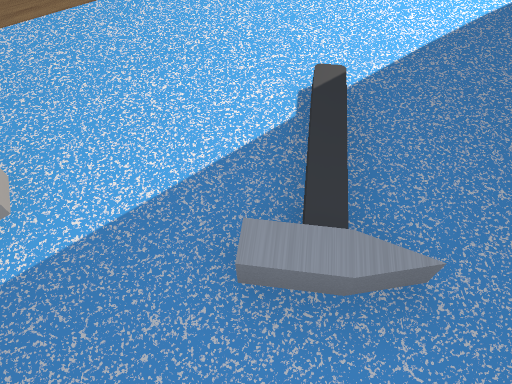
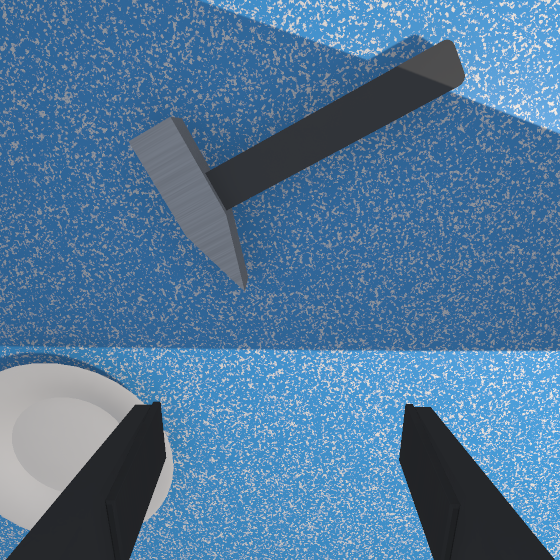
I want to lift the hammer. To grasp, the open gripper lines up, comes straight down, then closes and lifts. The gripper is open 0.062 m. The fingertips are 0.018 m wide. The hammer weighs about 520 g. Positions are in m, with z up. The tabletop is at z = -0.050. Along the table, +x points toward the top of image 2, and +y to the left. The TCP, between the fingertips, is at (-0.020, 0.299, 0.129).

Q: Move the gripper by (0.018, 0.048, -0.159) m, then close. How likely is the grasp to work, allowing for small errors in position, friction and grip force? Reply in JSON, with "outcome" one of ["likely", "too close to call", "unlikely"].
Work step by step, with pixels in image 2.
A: Open fingertips: (150, 230) and (254, 230)
Their height above the table: 0.020 m
Way in: clear.
The fingers overlap it by 0.007 m from their tips.
Width at the pads: 0.032 m
Once gripped, the pads press on it about 10° from head-on.
Weight: about 520 g
Center of mass: (206, 190), 0.023 m horizontally from the middle of where it's gripped
The pads can hold that.
Answer: {"outcome": "likely"}
